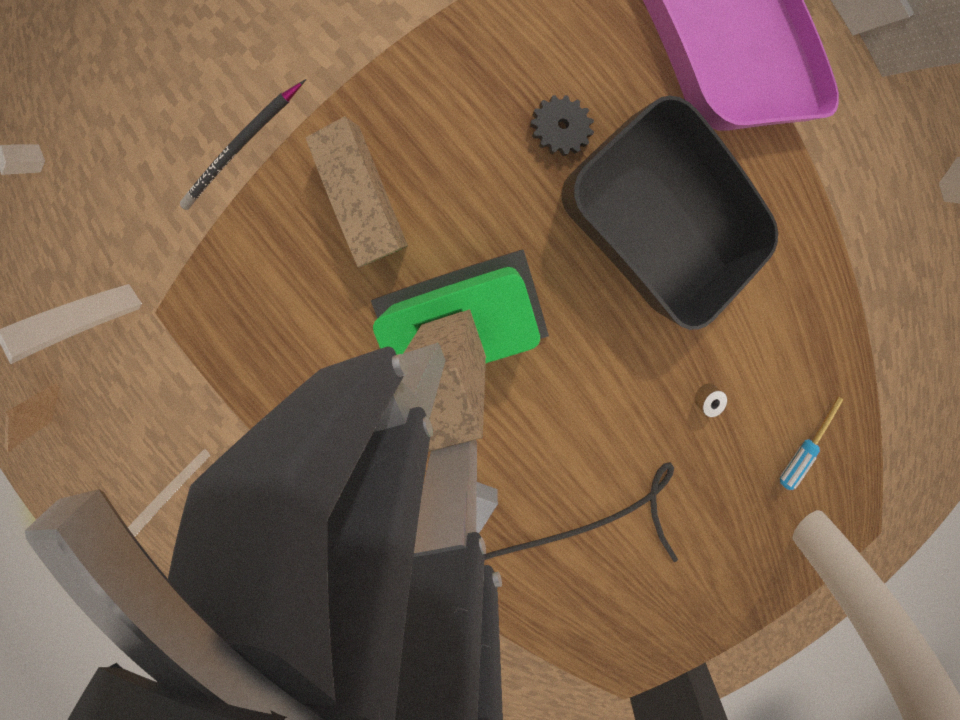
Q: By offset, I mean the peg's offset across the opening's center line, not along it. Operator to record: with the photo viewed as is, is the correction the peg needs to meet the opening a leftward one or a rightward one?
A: Leftward
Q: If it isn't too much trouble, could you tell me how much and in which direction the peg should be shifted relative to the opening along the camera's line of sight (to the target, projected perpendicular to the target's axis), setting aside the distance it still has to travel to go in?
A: 3.8 mm away from the camera
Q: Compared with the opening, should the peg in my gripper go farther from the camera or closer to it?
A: It should go farther from the camera.
